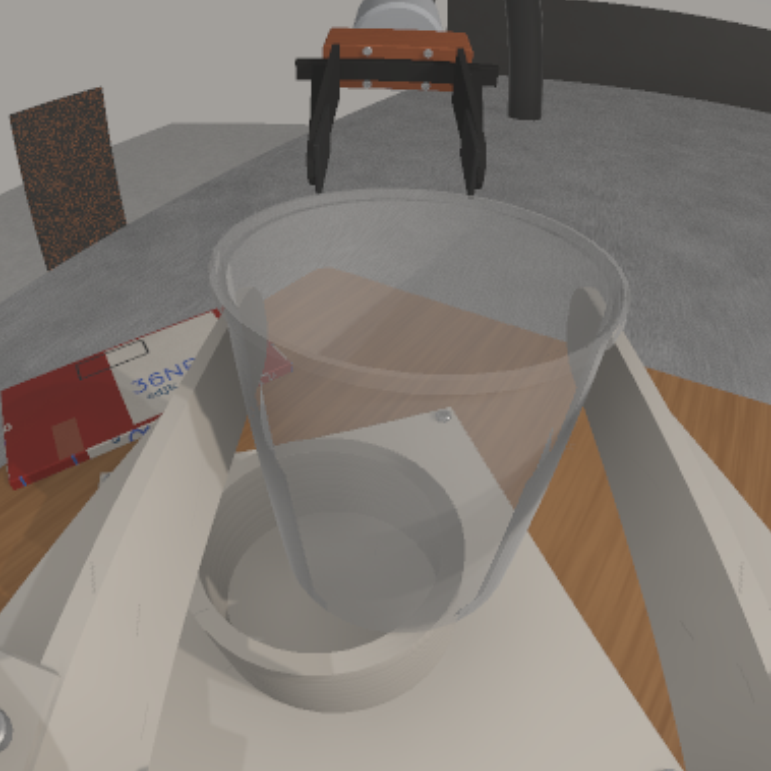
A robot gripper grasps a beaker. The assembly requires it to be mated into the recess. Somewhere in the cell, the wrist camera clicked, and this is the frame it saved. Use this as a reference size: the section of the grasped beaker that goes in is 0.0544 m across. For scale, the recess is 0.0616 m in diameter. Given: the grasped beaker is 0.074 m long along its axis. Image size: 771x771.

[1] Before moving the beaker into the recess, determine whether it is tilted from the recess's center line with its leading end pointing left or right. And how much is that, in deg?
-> left, 4°
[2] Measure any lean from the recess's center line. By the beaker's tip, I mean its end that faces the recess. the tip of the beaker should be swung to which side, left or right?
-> right
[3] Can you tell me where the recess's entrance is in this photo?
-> (316, 540)
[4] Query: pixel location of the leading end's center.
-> (398, 534)
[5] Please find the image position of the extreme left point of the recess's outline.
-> (197, 547)
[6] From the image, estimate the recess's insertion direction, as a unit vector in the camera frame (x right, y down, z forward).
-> [0.00, 0.88, 0.47]
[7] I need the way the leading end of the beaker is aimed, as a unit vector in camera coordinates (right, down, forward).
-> [-0.07, 0.90, 0.44]
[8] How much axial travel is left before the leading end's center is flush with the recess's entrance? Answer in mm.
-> 2 mm
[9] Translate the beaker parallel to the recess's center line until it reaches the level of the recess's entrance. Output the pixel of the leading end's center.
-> (398, 539)
